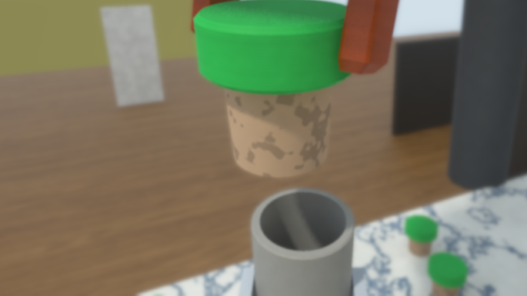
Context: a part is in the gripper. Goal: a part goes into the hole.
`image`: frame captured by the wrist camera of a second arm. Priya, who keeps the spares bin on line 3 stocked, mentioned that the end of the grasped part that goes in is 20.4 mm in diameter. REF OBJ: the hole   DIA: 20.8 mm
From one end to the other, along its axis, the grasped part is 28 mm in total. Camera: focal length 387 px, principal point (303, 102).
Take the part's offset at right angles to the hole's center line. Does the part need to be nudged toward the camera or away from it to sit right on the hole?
Away from it
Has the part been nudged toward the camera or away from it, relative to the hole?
Toward it
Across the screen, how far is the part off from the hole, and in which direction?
4.7 mm to the left
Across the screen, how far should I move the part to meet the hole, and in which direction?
4.7 mm to the right
